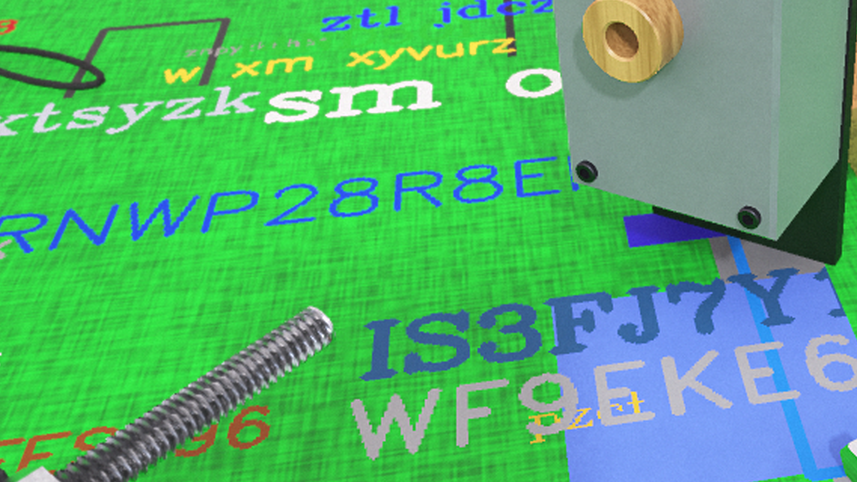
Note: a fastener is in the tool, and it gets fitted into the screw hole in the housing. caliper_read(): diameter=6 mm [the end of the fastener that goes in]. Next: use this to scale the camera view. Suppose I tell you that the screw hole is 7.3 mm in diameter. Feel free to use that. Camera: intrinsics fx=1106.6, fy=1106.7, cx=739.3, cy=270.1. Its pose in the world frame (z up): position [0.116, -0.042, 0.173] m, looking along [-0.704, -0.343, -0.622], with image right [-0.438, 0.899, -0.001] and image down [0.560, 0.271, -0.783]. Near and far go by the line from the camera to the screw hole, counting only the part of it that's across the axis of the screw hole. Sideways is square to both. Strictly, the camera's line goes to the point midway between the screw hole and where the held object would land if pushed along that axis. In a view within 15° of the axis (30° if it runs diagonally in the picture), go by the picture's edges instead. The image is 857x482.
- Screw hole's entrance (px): (620, 41)
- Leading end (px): (320, 324)
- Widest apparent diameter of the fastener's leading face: 44 px
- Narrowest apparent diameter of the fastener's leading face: 22 px
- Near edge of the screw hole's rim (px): (631, 32)
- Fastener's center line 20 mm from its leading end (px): (193, 410)
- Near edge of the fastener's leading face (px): (329, 317)
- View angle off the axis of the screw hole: 41°
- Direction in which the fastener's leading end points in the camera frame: [0.49, -0.48, 0.72]
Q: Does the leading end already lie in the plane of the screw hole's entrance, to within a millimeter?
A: No
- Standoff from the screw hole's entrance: 87.2 mm
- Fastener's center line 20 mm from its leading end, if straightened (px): (204, 422)
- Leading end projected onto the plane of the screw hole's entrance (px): (646, 50)
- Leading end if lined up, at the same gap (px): (288, 309)
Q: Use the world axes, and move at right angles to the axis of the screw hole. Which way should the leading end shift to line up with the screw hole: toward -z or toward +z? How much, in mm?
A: 0.5 mm +z
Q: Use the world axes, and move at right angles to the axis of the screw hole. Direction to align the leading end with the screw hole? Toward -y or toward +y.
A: -y
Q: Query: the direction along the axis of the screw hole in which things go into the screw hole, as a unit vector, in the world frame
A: [-1.00, 0.00, 0.00]
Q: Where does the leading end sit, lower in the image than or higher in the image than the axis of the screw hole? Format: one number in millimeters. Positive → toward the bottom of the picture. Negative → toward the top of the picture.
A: +4.2
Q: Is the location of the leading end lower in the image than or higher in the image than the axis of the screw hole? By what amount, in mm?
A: 4.2 mm lower
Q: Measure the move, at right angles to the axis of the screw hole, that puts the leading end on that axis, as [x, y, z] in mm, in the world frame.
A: [0.0, -5.6, 0.5]
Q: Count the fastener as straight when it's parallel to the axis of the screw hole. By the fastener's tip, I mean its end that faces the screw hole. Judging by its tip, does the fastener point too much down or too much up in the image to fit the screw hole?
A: down
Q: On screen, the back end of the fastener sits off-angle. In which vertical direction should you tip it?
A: Down
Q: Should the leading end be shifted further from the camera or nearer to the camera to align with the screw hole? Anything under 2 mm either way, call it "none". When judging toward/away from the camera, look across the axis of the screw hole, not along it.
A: Further
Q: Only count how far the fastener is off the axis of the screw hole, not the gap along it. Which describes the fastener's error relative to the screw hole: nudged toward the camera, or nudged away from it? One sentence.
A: It's nudged toward the camera.
